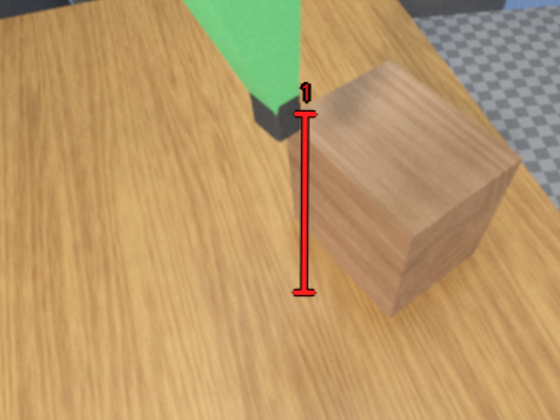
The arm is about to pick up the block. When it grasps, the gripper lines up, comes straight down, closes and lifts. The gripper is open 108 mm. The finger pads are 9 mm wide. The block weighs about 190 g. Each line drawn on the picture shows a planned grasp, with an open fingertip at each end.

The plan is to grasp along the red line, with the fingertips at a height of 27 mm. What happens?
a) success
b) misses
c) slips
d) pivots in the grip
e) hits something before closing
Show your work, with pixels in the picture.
Open fingertips: (305, 114) and (303, 292)
Way in: clear.
The fingers overlap it by 44 mm from their tips.
They meet a corner or a slope.
That's too steep for friction to hold.
Answer: c
